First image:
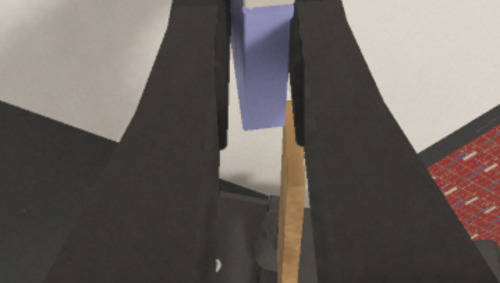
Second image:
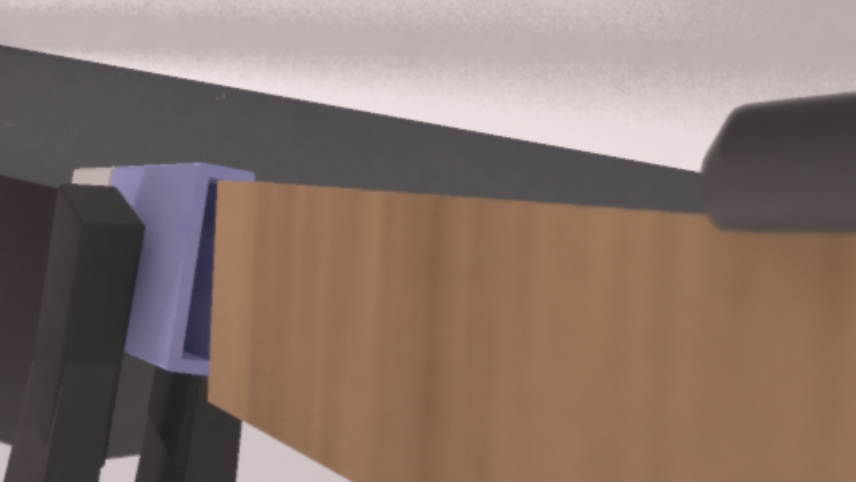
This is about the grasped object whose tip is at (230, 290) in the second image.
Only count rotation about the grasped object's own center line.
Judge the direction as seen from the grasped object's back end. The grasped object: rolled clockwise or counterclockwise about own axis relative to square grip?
clockwise
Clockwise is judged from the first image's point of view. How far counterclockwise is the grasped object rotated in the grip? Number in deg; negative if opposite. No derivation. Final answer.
9
